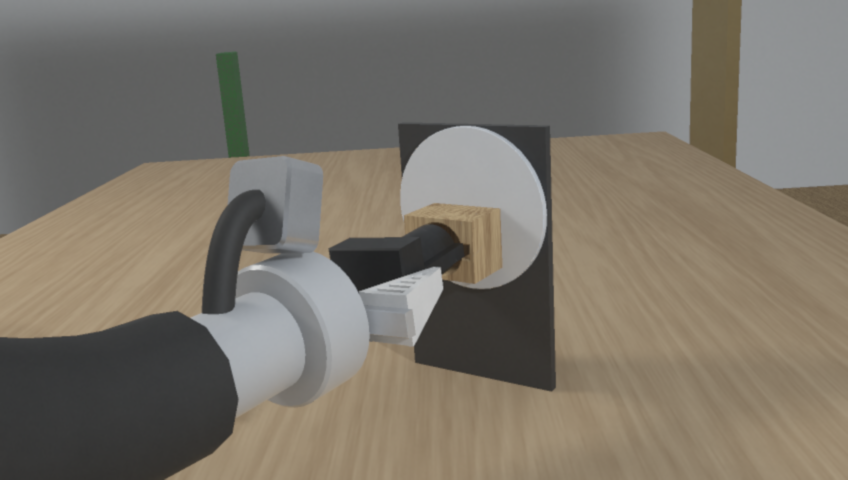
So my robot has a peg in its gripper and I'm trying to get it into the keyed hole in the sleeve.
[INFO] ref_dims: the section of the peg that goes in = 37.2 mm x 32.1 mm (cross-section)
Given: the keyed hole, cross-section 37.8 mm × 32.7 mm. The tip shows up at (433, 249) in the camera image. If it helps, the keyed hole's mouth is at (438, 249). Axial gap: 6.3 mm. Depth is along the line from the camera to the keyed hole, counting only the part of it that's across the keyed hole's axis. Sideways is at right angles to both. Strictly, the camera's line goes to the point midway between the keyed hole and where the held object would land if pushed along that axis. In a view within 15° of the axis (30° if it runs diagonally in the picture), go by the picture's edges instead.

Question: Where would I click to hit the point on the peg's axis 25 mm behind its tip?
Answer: (414, 261)
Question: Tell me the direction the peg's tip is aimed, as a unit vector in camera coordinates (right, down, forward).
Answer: [0.45, -0.27, 0.85]
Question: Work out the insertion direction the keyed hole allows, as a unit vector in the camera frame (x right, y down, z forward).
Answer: [0.55, -0.25, 0.80]
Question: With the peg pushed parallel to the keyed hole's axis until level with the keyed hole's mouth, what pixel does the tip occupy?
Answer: (438, 246)
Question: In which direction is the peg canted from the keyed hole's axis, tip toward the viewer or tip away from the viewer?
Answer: away
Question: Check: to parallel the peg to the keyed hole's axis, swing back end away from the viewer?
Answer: yes
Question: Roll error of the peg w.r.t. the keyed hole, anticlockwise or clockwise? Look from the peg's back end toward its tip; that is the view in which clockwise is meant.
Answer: anticlockwise
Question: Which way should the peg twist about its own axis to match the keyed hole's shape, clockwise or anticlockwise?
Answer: clockwise
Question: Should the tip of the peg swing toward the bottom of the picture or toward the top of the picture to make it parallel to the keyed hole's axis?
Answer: down
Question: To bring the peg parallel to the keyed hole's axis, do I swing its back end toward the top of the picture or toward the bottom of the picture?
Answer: up
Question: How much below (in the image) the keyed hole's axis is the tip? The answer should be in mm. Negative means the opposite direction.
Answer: -1.5
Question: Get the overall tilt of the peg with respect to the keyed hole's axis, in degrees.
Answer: 7 deg
